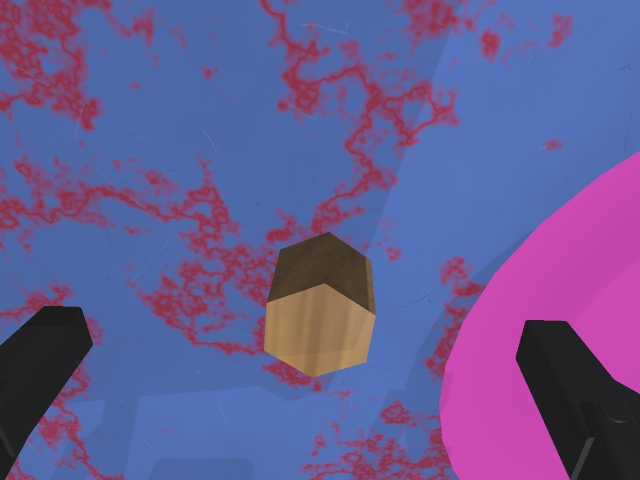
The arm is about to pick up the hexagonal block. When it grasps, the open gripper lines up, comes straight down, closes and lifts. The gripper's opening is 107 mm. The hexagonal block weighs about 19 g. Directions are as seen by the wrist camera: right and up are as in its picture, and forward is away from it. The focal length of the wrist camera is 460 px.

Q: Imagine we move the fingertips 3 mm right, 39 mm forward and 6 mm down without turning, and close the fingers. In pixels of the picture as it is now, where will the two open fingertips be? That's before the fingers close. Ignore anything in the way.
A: [155, 324] and [477, 333]

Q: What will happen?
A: It's held firmly, and lifts cleanly.
